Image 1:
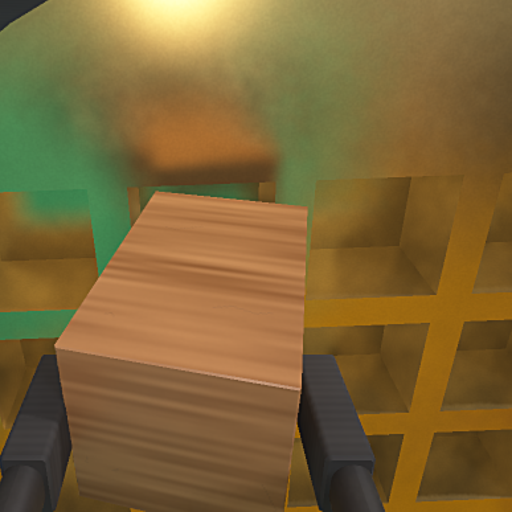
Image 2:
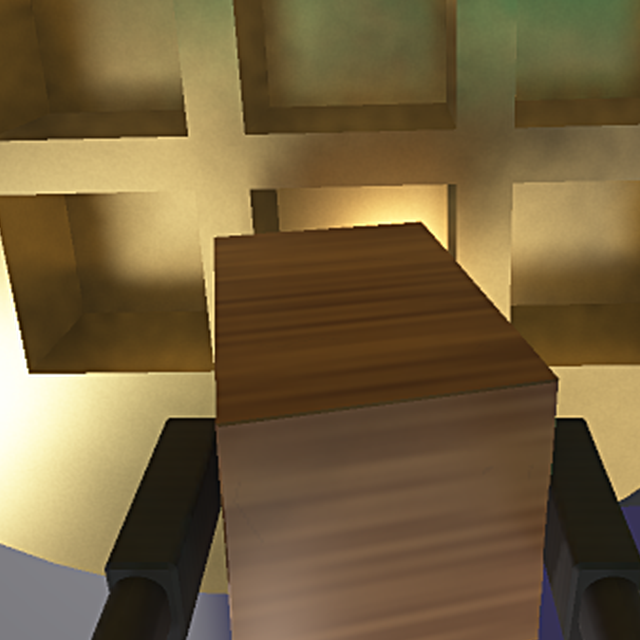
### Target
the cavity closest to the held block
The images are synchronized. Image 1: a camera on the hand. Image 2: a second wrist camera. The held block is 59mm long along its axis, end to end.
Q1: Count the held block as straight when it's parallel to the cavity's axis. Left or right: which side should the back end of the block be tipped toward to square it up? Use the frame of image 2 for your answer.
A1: Left

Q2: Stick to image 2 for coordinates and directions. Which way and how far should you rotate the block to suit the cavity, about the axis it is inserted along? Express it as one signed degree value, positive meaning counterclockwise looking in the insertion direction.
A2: +2°

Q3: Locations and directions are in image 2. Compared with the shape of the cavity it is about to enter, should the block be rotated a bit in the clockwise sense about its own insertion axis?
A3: No

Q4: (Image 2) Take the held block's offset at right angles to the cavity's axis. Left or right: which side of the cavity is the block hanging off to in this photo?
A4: left

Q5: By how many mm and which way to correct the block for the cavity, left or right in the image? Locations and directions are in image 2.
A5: 5 mm right

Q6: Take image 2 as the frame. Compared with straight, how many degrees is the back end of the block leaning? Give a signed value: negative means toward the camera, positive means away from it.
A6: -3°

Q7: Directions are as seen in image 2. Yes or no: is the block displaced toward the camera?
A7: No

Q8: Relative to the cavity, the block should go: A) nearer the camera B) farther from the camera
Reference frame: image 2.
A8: A
